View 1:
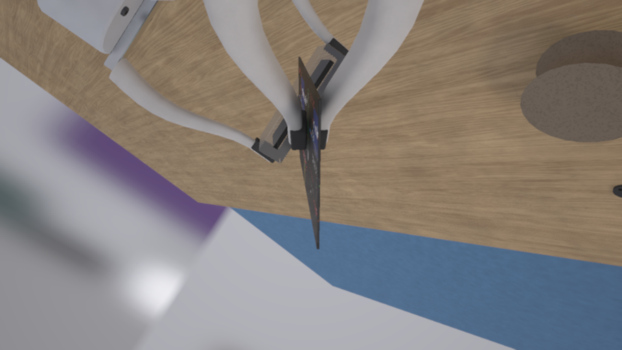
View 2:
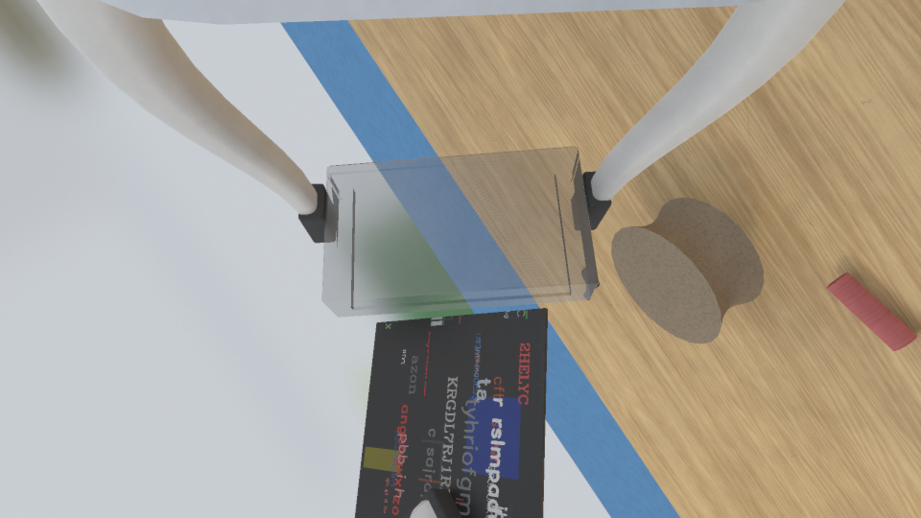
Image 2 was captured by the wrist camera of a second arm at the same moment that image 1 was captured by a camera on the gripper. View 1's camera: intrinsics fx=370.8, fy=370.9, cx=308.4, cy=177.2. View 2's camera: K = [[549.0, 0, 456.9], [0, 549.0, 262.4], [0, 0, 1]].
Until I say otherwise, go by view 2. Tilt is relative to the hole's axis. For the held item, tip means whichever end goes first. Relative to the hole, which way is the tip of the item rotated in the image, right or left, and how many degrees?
Right, 7 degrees
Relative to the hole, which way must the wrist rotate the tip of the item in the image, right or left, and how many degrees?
Left, 7 degrees
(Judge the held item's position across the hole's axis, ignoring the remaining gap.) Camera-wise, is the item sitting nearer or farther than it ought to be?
nearer
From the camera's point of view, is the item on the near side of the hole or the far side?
The near side.
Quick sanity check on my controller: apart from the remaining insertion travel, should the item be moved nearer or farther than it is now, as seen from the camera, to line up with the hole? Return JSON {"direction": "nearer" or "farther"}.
{"direction": "farther"}
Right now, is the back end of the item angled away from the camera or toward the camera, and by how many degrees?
Away from the camera, 5 degrees
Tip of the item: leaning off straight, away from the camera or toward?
Toward
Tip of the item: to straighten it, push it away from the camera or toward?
Away
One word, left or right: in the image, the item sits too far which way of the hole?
left
